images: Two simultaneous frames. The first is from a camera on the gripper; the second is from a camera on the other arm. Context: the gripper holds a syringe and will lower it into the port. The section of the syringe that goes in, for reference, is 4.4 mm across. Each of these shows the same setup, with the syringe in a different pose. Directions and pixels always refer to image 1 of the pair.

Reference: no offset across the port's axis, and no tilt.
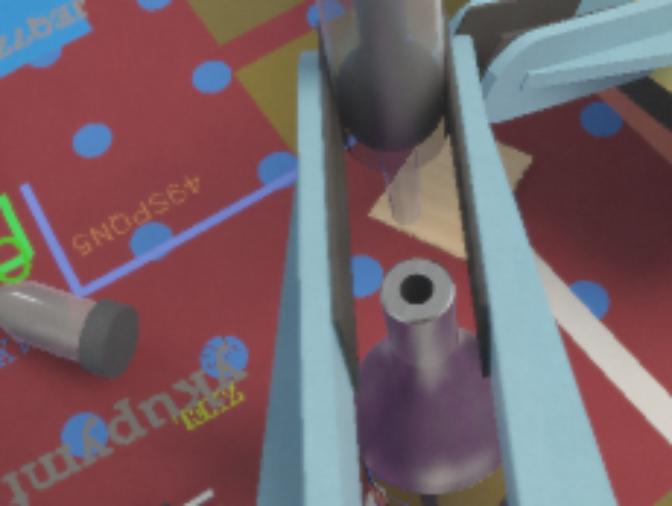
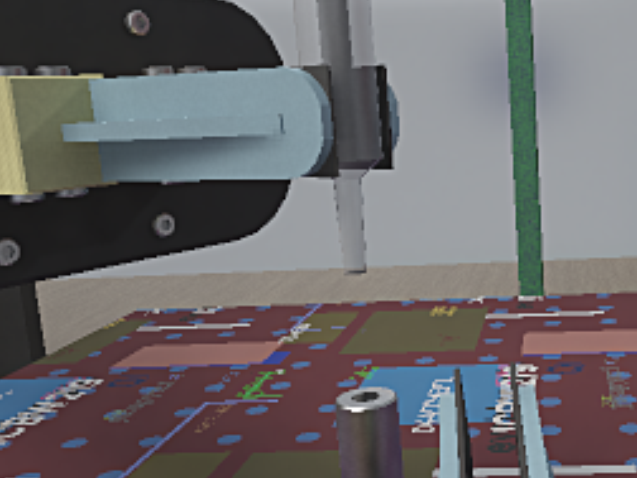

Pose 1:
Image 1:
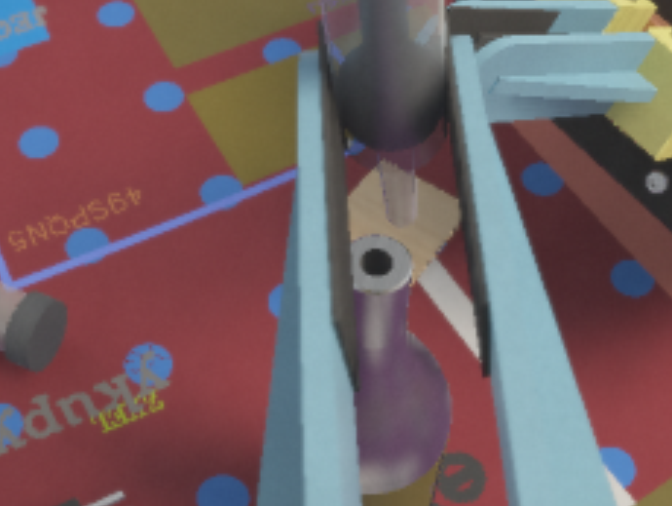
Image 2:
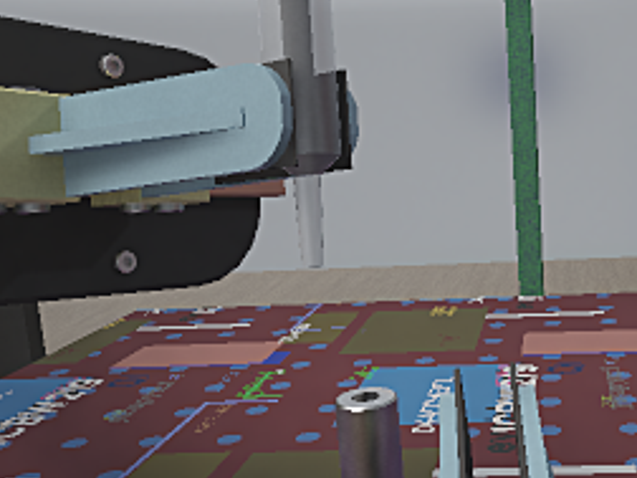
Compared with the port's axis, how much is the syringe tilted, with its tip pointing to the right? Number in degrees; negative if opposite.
+6
